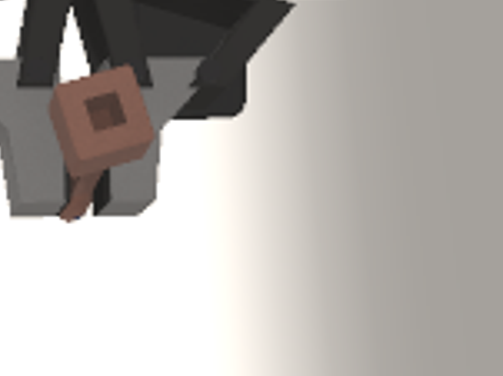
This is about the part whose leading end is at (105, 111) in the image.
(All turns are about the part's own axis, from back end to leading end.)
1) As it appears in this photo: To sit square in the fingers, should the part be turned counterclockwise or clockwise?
Clockwise
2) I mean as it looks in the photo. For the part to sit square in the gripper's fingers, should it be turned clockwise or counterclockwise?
Clockwise
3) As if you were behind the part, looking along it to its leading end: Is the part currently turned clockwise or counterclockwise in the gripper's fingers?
Clockwise
